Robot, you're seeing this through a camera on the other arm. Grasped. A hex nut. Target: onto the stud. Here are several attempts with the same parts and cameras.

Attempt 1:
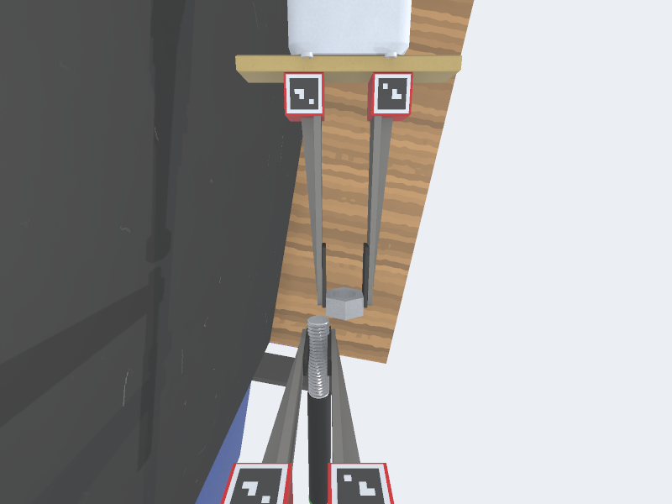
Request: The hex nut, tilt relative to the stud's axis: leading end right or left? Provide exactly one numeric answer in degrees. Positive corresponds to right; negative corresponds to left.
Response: 0
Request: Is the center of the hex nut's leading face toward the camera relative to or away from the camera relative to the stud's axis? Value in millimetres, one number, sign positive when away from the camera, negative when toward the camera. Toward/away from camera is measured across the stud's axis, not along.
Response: 2
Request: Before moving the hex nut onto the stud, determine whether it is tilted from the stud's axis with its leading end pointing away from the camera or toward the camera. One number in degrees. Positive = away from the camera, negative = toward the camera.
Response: 0
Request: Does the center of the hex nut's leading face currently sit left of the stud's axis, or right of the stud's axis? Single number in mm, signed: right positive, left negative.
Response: 14
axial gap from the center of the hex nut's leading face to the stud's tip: 4 mm

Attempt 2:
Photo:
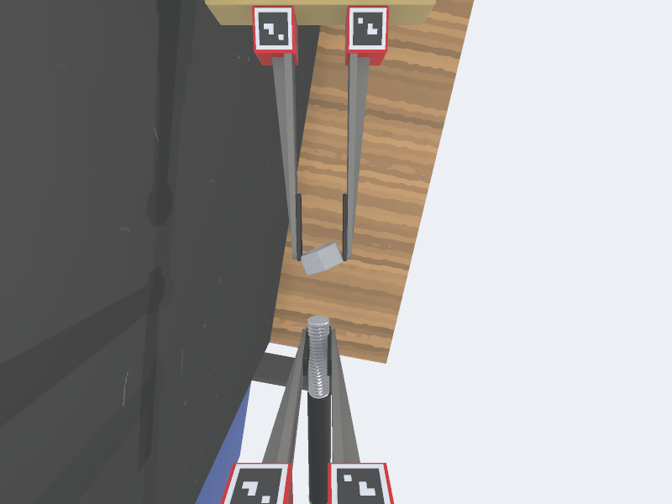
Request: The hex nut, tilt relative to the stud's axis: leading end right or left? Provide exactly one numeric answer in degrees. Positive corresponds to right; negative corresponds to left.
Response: 21
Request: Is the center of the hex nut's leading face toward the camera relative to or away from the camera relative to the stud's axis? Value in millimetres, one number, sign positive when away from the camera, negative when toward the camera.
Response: 1
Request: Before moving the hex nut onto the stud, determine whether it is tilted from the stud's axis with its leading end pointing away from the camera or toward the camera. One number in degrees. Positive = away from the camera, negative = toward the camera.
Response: -6
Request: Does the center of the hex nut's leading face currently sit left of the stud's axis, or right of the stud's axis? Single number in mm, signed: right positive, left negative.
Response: 4
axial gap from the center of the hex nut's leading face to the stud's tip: 29 mm

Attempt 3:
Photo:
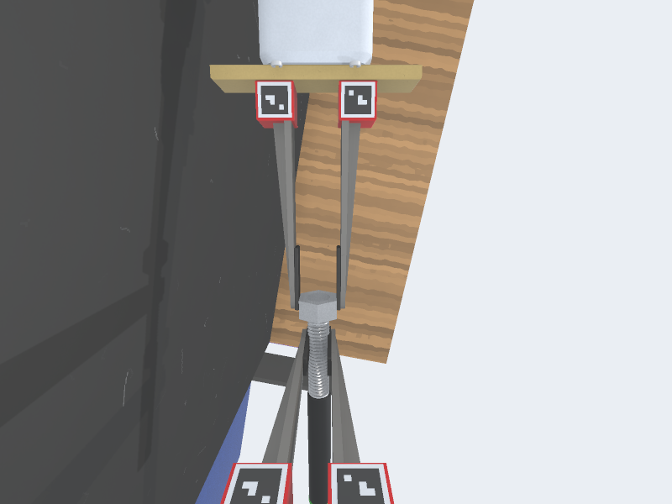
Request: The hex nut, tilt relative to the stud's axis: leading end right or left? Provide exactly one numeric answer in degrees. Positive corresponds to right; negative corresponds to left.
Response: 0
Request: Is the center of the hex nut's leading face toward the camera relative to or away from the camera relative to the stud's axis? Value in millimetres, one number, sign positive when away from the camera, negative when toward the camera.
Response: 0
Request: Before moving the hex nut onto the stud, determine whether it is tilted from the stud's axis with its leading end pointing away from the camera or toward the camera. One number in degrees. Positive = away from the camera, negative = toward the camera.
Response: 0
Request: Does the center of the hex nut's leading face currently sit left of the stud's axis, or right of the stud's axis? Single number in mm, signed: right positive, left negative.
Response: 0
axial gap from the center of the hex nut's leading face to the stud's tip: 2 mm

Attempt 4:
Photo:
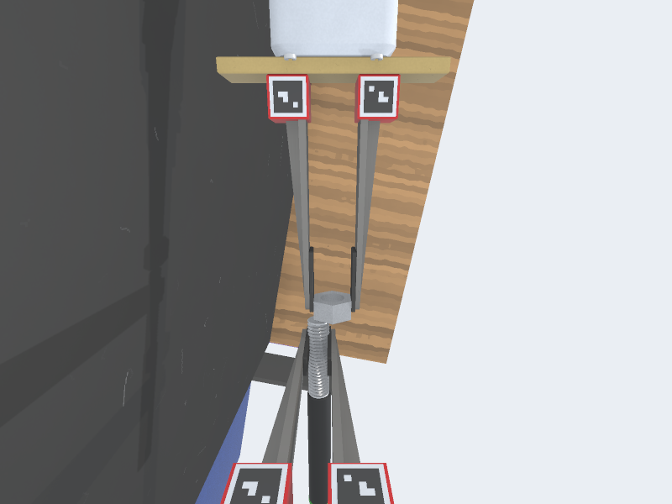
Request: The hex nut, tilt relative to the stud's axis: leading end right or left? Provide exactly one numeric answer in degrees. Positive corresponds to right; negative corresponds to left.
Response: 0
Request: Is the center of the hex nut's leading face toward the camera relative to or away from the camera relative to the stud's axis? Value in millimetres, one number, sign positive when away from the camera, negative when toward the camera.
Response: 0
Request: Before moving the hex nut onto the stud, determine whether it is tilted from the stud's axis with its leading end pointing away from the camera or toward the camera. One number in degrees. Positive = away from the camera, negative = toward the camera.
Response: 0
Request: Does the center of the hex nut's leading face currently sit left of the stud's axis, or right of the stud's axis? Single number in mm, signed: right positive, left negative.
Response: 7
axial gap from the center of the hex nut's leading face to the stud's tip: 2 mm

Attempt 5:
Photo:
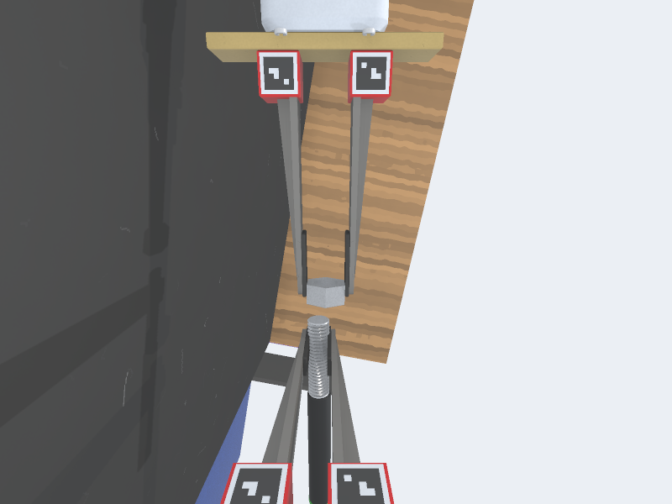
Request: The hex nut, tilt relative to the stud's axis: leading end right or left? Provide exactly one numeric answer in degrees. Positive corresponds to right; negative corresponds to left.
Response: -1
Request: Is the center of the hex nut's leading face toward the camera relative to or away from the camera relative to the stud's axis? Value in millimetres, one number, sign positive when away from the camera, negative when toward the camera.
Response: -1
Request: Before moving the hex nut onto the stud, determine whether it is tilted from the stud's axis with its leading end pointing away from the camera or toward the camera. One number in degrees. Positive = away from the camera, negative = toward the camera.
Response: -3
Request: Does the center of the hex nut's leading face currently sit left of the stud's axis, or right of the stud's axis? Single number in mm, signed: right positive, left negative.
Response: 4
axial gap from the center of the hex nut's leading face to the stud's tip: 11 mm
